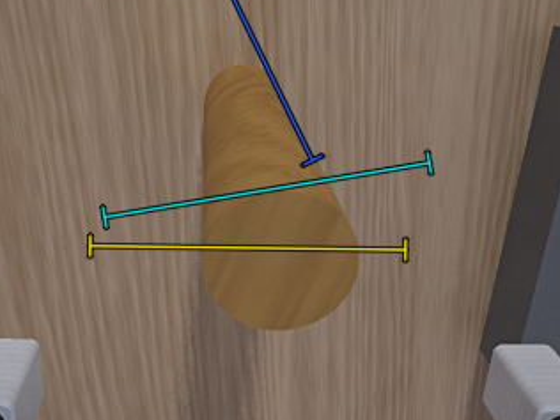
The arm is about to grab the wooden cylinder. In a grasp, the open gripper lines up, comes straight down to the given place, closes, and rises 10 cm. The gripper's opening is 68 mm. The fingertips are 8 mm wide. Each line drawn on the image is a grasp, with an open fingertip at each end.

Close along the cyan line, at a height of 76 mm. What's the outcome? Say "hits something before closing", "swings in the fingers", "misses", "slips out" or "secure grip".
secure grip
